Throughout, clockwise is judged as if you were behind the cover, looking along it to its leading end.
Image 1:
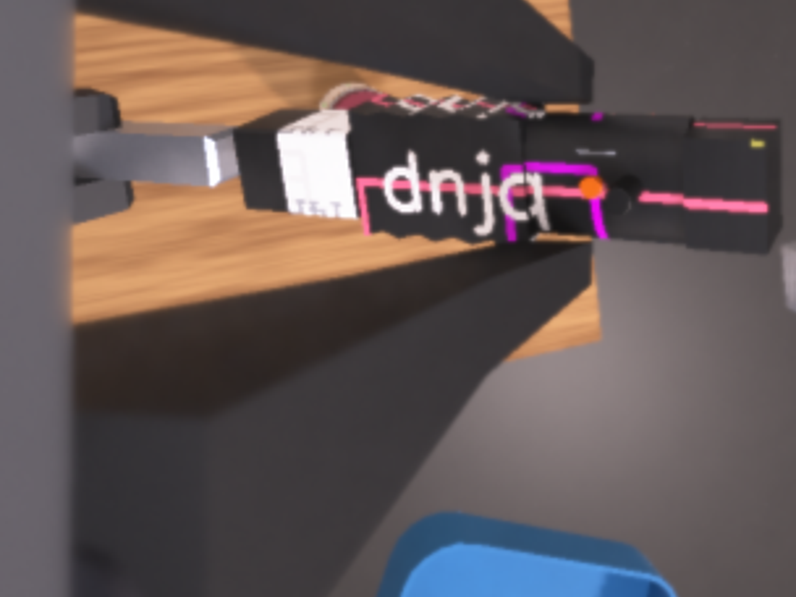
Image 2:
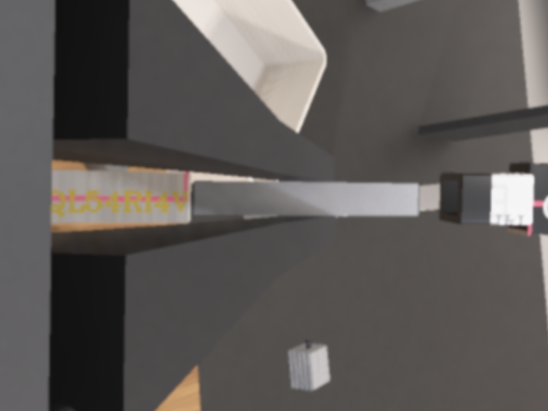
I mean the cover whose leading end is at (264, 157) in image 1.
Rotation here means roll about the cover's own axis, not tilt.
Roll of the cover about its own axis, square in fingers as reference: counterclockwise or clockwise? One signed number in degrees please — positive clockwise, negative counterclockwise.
-18

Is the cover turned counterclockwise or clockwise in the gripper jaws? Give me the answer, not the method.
Counterclockwise
